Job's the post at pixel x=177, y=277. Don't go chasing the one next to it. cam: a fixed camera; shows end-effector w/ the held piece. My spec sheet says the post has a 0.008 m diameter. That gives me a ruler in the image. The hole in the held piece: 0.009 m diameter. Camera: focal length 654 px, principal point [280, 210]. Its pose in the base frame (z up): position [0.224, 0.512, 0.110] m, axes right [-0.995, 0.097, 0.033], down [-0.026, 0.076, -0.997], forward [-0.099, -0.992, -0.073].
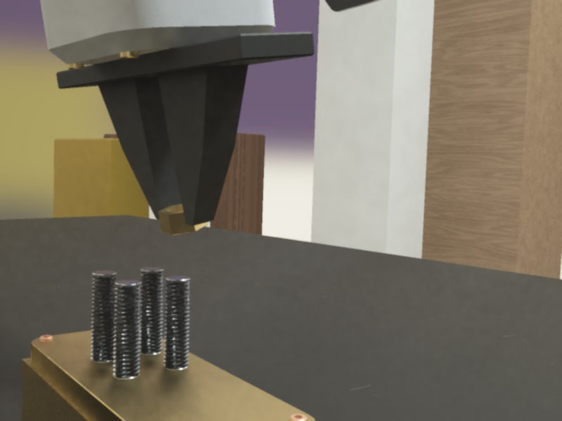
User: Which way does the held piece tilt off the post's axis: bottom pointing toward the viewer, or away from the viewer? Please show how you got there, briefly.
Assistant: If it were straight, the held piece would be seen about 84° from end-on
It's seen about 76° from end-on
Its tail end leans 84 - 76 = 8° toward the viewer, so its bottom points away from the viewer
Answer: Away

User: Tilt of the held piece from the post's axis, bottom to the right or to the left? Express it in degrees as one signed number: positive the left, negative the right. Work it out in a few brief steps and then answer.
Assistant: Bottom at [184, 228]
10 mm back along its center line: [179, 198]
If it were straight, that would be at [185, 197]
The difference has a component of 5.9 px to the left
At about 3.18 px/mm, that's 5.9 / 3.18 = 1.9 mm
Its tail end leans asin(1.9 / 10) = 11° that way, so its bottom points to the right
Answer: -11

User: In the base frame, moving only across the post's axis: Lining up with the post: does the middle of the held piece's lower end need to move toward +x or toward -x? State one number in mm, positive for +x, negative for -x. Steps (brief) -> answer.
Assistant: Move to the right ≈ -1.9 mm, along [-1.00, -0.05, 0.00]
Move away from the viewer ≈ -6.2 mm, along [0.05, -1.00, 0.00]
x: -1.9 × -1.0 + -6.2 × 0.05 = 1.6 mm
Answer: +1.6

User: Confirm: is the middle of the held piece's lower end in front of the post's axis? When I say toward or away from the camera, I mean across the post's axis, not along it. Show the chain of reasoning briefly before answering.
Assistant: Bottom at [184, 228], post at [177, 277]
Gap along the axis ≈ 14.8 mm
Pushed straight on, it lands at [183, 274]
Its miss has a component of 3.4 px away from the viewer
Scale that way ≈ 0.55 px/mm
Offset = 3.4 / 0.55 = 6.2 mm
Answer: No

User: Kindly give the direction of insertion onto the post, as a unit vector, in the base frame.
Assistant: [0.00, 0.00, -1.00]

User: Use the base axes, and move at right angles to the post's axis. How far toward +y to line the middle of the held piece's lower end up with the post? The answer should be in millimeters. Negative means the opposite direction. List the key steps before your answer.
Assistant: Move to the right ≈ -1.9 mm, along [-1.00, -0.05, 0.00]
Move away from the viewer ≈ -6.2 mm, along [0.05, -1.00, 0.00]
y: -1.9 × -0.05 + -6.2 × -1.0 = 6.3 mm
Answer: +6.3

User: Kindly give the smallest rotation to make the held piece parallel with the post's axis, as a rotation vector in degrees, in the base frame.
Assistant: [9, -10, 0]

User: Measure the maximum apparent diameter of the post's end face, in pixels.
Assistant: 25 px

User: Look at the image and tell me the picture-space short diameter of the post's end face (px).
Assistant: 4 px

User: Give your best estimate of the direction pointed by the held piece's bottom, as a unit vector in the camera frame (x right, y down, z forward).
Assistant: [0.13, 0.96, 0.24]

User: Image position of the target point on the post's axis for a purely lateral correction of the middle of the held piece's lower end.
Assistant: [178, 230]
